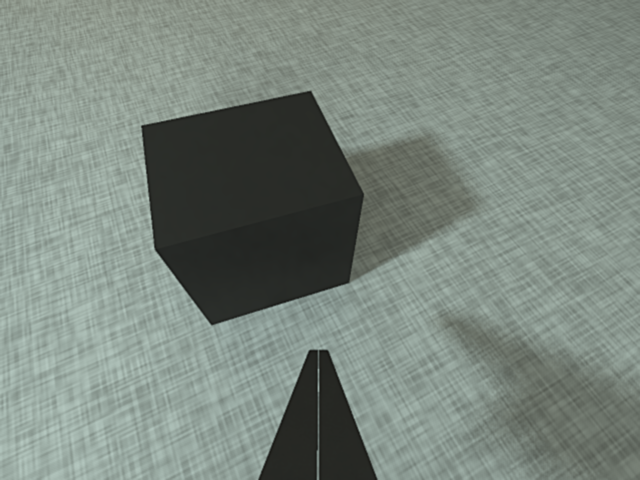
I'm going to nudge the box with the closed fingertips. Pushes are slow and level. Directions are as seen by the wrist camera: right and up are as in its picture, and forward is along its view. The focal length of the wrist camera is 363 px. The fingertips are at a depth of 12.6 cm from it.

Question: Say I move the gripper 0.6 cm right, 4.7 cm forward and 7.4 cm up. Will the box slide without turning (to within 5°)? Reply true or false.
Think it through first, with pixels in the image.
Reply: The push goes from (318, 354) to (331, 167).
In the image, it goes mostly up.
The center of mass is at (258, 214). Projected to the push's height, it's at (252, 187).
The push's line passes right of the center of mass.
Pushing up, right of the center of mass, turns it counterclockwise.
Answer: false
